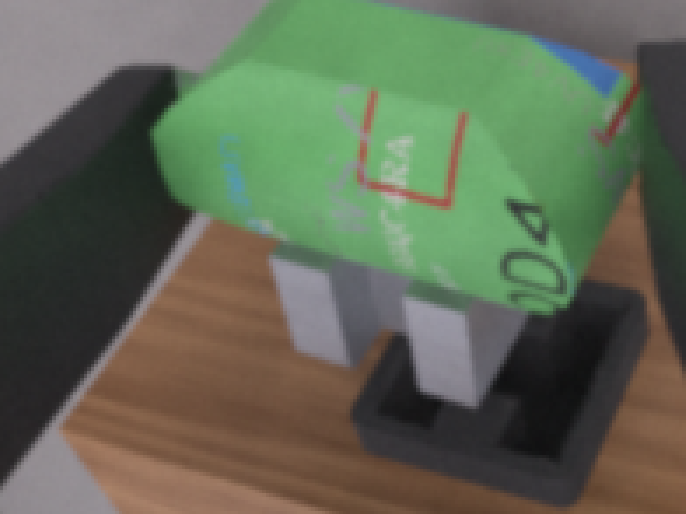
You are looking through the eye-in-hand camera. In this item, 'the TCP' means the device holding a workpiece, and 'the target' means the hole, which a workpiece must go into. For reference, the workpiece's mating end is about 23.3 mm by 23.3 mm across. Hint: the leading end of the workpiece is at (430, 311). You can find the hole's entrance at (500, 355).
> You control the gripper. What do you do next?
Swing the workpiece's tail end 5 degrees left, pivoting on its tip. Shift the workpiece 6.7 mm right and 3.2 mm towards the camera. Then push it straight in.
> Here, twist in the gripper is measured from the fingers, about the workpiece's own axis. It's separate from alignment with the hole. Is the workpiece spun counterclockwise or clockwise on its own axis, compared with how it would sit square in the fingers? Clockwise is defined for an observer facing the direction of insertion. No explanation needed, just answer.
Clockwise
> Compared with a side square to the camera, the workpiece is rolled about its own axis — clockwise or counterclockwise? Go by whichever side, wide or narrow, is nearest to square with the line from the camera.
Clockwise
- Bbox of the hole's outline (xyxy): [375, 270, 621, 451]
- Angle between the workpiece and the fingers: 69 degrees
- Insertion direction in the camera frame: [0.14, 0.66, 0.74]
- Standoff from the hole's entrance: 7.7 mm
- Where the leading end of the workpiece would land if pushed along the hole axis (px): (442, 350)
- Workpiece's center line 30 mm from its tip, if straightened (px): (373, 126)
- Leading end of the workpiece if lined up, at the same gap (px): (490, 316)
